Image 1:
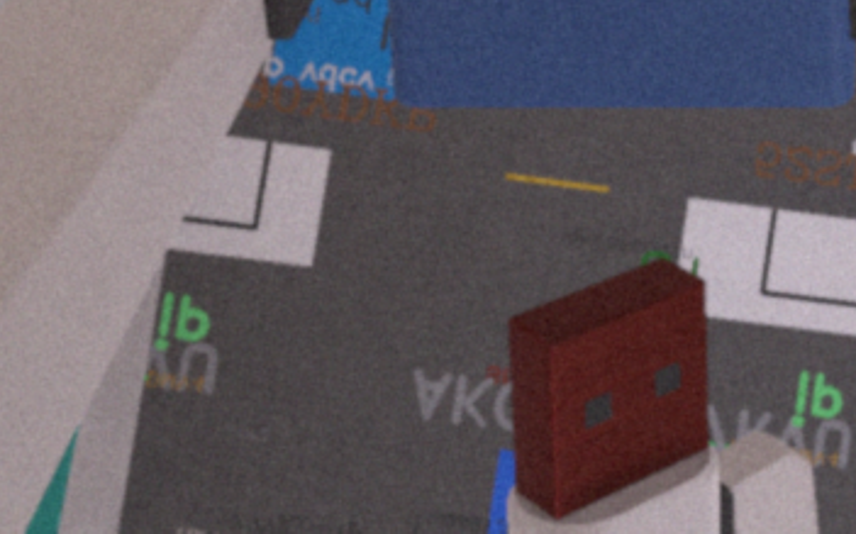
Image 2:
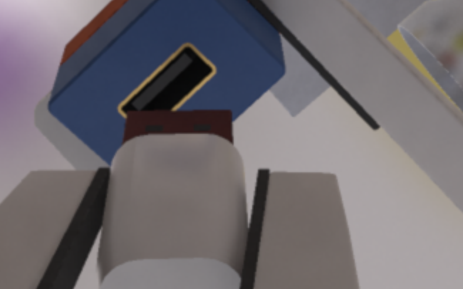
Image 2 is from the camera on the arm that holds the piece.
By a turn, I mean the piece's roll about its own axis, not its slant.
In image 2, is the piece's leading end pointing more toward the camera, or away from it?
Away
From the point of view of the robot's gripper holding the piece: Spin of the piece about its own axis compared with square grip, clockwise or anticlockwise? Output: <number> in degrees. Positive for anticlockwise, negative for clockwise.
0
